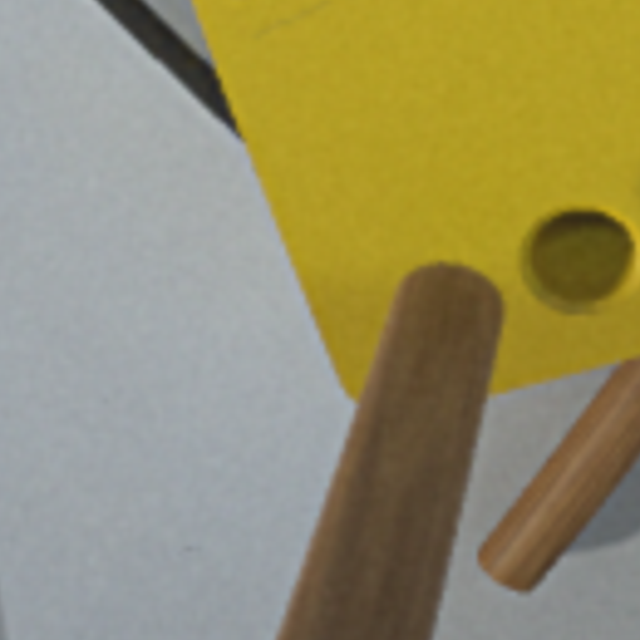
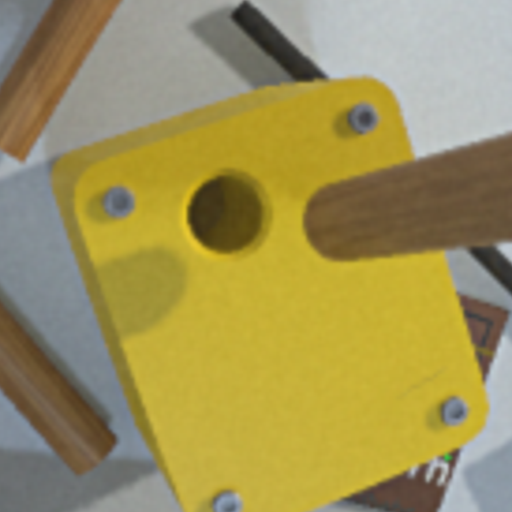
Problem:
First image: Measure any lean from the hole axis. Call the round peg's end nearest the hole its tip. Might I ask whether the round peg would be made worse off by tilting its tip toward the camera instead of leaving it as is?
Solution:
Yes
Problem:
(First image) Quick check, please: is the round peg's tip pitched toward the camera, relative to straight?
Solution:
Yes
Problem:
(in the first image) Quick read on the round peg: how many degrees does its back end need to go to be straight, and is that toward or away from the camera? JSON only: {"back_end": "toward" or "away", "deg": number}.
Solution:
{"back_end": "toward", "deg": 9.1}
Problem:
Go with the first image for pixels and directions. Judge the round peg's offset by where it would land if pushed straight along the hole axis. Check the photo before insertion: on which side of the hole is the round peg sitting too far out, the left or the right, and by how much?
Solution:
The left, 11.6 mm
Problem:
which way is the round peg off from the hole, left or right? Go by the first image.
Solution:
left
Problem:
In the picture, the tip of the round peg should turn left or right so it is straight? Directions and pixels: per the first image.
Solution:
left
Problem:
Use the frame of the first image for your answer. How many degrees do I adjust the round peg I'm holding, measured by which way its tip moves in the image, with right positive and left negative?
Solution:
-4.2°
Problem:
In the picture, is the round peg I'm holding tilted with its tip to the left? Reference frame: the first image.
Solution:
No
